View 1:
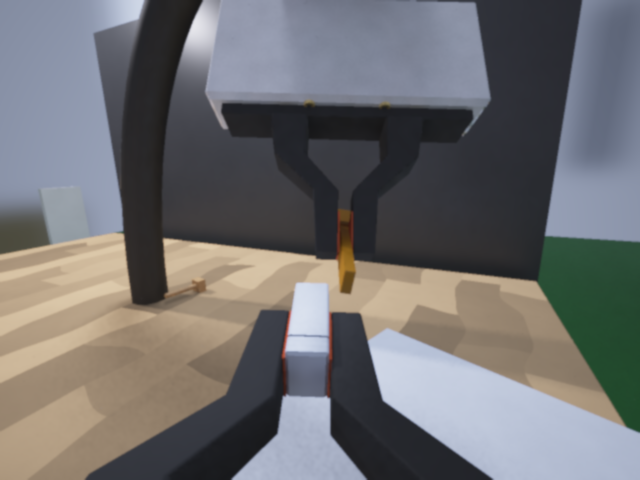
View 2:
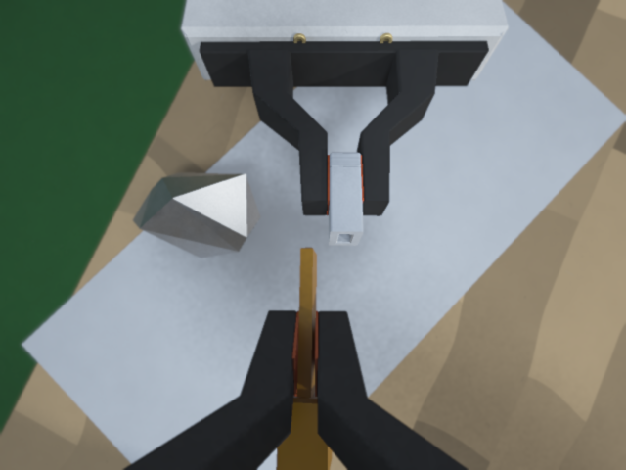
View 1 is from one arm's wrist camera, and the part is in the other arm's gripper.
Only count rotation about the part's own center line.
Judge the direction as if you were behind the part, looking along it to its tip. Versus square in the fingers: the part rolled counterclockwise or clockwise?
Counterclockwise
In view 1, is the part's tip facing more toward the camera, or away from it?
Toward
